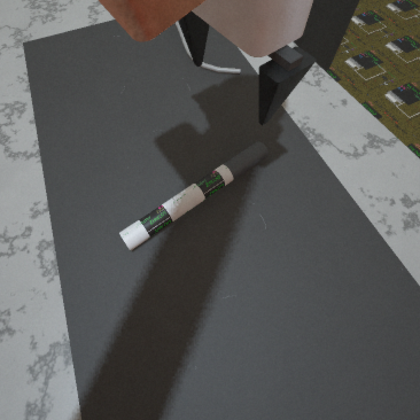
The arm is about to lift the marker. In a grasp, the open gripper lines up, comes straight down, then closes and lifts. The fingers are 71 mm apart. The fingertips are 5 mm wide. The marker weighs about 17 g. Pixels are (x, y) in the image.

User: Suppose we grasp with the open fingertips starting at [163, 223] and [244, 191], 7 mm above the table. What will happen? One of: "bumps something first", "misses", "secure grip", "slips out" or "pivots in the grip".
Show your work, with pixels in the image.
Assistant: Way in: a finger hits the marker at [158, 218].
Answer: bumps something first
